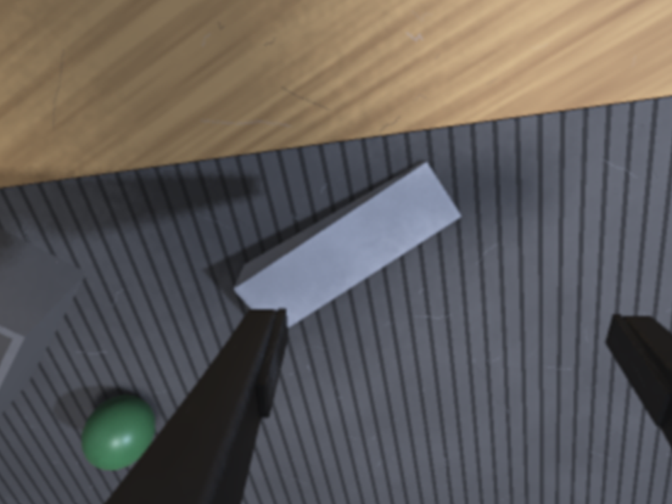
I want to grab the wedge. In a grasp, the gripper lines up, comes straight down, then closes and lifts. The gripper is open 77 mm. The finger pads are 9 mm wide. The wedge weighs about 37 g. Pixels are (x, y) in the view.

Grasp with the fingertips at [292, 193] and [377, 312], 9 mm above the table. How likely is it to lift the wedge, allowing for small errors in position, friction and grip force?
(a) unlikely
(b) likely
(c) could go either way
b
